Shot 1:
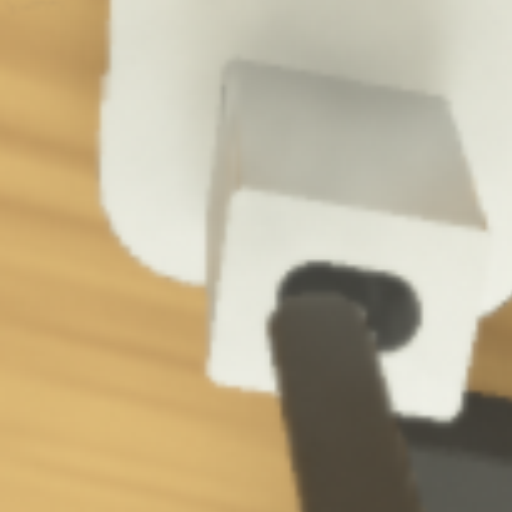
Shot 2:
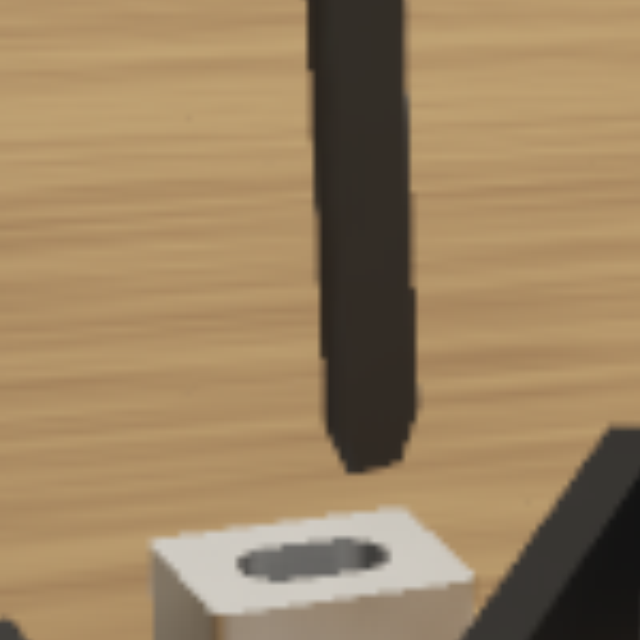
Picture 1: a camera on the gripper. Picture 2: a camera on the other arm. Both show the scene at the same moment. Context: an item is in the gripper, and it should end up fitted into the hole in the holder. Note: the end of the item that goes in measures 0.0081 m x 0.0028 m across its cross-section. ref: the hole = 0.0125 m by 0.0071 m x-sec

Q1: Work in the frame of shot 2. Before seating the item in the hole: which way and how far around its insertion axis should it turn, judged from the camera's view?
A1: clockwise 13°

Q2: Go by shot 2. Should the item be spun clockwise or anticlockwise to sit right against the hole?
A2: clockwise
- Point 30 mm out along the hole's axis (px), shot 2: (313, 197)
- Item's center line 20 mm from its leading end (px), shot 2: (364, 222)

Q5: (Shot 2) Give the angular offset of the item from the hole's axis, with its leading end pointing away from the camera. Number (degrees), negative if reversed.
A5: 1

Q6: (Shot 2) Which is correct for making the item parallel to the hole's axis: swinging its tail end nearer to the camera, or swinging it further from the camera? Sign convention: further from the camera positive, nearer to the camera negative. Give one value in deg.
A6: 1

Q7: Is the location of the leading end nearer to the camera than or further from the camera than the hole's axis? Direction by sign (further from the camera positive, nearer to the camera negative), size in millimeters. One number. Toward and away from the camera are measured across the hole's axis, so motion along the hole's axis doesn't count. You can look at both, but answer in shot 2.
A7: -1.3

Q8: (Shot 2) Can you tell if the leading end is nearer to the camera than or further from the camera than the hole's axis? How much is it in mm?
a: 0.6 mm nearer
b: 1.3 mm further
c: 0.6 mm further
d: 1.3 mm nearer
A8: d
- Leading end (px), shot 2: (373, 465)
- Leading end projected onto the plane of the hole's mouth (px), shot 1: (307, 266)
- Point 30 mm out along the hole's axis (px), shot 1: (372, 460)
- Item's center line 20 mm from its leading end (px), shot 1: (337, 408)
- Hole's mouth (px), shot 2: (313, 559)

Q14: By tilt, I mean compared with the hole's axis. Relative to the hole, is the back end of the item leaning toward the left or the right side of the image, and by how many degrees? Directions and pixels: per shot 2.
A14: Toward the left side, 2 degrees

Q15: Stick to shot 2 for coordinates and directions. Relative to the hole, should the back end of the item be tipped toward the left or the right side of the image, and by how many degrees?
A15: Toward the right side, 2 degrees
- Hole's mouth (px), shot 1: (348, 308)
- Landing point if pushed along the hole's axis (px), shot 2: (372, 566)
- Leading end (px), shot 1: (312, 304)
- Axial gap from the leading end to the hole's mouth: 8.6 mm

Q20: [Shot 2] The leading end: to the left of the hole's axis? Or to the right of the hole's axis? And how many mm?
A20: 4.7 mm right
